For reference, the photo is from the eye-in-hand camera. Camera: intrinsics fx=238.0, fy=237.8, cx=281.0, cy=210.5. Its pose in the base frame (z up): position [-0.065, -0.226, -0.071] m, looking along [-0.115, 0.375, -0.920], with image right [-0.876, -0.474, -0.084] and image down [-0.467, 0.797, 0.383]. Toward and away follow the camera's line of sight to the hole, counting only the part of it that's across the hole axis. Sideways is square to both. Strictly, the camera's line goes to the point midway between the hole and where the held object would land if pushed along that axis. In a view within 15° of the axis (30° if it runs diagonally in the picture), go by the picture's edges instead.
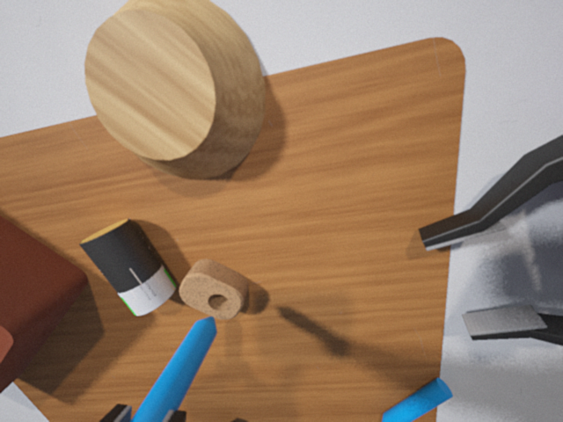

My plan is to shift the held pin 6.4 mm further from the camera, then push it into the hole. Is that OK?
Not yet. Swing the held pin's back end 5° to the right, pivoting on its leading end. Then make that move, and slide it straight in.

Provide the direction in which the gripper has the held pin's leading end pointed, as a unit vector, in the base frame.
[-0.10, 0.02, -0.99]

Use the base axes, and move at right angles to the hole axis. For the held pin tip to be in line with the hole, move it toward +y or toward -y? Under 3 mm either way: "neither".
+y

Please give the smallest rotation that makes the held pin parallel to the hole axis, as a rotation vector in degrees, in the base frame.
[-1, -6, 0]
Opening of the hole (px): (218, 302)
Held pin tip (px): (211, 318)
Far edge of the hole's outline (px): (215, 310)
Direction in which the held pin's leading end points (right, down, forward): [0.16, -0.32, 0.94]
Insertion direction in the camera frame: [0.08, -0.38, 0.92]
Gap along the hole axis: 17.0 mm
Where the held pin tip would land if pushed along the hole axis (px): (222, 295)
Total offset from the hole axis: 6.4 mm
